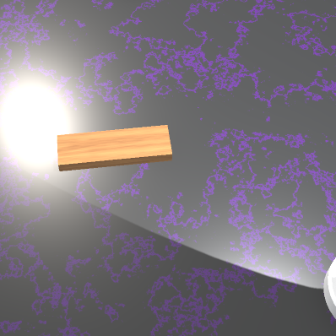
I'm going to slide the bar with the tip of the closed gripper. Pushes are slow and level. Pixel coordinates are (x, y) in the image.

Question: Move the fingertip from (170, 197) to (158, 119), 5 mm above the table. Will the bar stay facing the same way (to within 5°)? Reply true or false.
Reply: false
